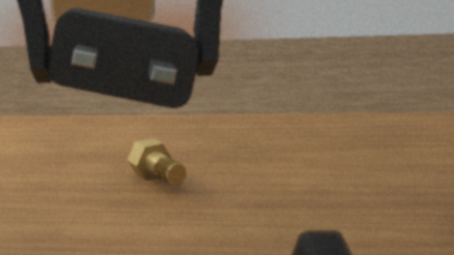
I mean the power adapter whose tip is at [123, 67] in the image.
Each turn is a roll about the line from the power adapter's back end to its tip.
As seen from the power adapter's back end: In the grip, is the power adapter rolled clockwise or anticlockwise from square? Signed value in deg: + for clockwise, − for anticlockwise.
-14

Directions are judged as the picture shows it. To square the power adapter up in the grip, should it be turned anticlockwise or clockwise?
Anticlockwise
